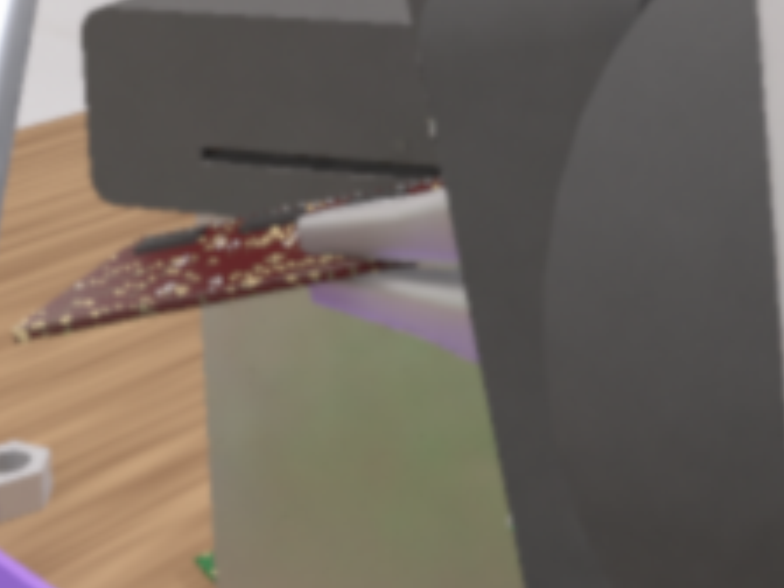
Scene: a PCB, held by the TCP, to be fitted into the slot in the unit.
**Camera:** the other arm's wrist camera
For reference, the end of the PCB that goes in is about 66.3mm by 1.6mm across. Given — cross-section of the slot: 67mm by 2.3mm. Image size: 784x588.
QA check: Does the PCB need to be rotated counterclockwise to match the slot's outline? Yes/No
No

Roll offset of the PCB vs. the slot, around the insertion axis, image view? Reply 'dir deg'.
ccw 12

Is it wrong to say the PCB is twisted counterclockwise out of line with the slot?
No

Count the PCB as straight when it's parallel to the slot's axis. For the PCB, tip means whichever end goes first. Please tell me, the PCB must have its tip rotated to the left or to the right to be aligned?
To the right.

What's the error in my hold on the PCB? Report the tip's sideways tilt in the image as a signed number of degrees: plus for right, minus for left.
-17°

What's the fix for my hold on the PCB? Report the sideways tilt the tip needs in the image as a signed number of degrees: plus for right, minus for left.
17°

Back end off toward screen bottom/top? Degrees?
Toward screen top, 11°

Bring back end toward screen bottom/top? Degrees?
Toward screen bottom, 11°
